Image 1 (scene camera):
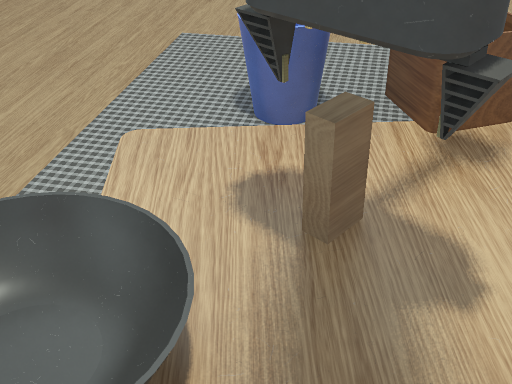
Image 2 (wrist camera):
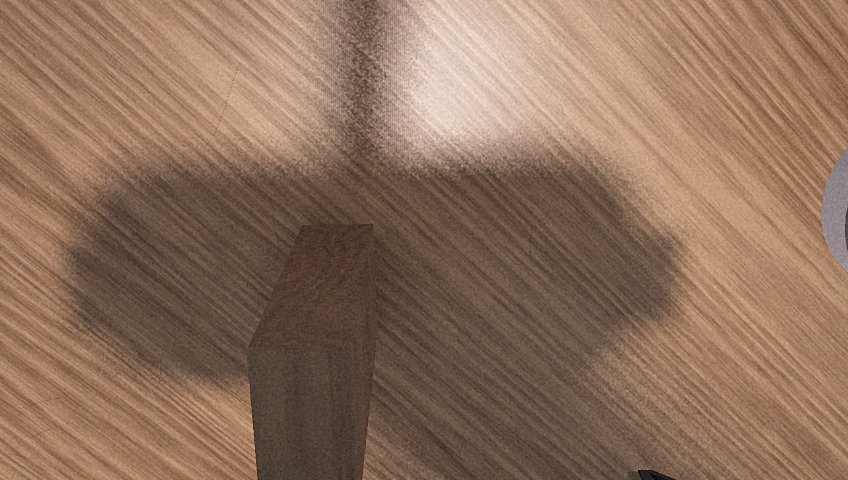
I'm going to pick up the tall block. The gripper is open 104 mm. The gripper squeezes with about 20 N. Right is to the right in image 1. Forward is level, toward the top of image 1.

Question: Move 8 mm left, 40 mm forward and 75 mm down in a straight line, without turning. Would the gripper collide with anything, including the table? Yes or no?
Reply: Yes
